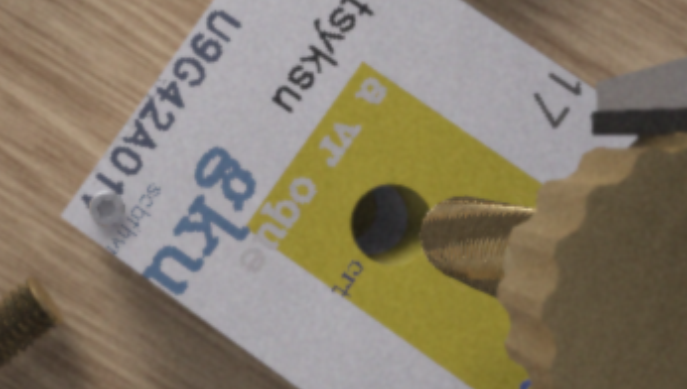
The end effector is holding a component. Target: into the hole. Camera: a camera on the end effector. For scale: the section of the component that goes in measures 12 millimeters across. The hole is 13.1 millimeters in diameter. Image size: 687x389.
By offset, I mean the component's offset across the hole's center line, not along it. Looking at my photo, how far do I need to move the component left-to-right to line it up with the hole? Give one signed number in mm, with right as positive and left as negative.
-6 mm
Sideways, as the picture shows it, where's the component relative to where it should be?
Too far right
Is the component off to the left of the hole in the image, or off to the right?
It's off to the right.
